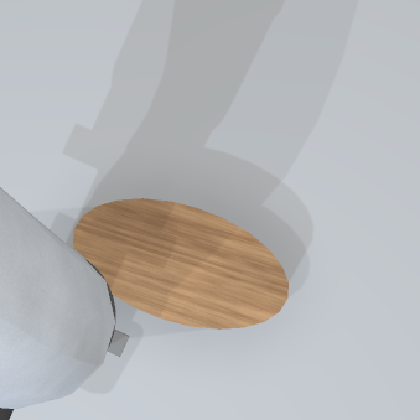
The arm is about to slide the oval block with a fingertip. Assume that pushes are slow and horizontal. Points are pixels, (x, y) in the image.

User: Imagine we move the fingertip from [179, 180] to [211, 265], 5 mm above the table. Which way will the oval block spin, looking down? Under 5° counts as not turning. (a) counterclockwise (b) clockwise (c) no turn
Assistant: b
